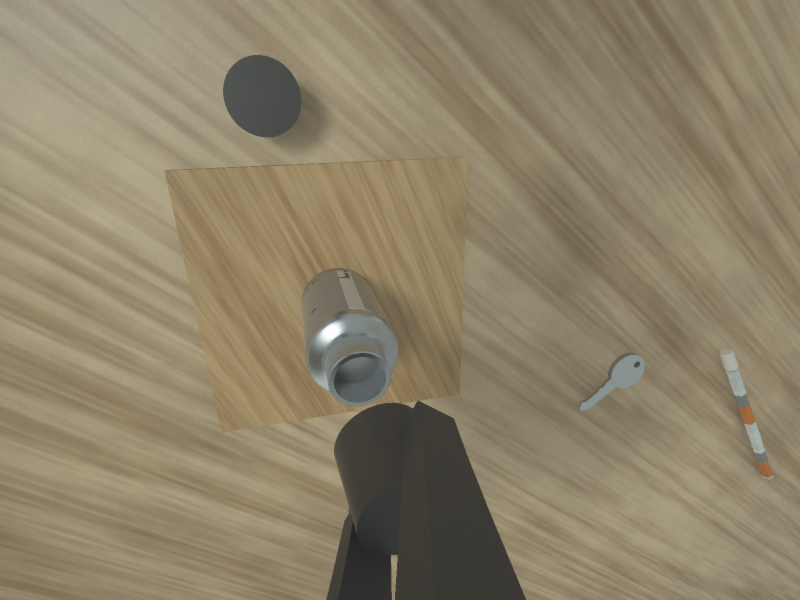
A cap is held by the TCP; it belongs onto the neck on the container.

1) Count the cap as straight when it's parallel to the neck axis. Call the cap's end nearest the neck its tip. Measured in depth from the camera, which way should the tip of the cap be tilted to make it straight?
Away from the camera
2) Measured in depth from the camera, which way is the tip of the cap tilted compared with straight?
Toward the camera
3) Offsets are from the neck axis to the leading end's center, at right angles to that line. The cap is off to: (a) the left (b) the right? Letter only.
b
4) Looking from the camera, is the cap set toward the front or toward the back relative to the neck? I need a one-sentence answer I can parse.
It is set toward the back.
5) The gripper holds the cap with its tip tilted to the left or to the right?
The tip is tilted to the left.
